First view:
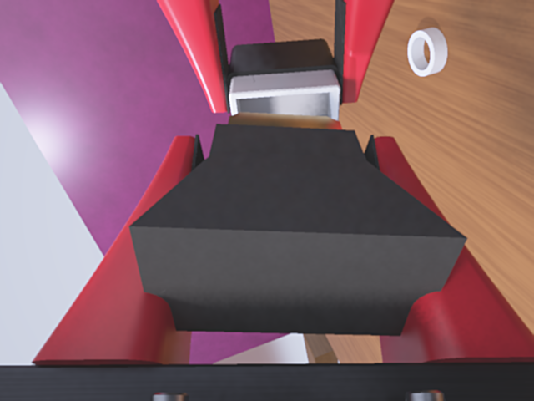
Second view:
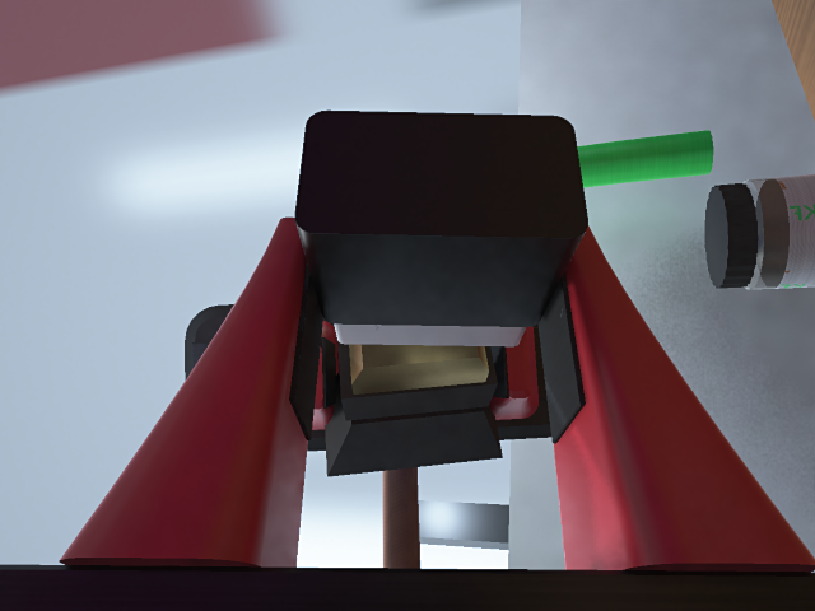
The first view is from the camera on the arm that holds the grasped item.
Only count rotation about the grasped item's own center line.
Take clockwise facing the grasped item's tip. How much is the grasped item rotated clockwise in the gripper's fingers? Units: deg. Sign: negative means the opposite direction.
-3
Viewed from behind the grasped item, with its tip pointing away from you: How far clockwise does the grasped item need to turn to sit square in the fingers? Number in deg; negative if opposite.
-3
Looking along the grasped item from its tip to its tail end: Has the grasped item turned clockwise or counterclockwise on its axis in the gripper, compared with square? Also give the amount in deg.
counterclockwise, 3°
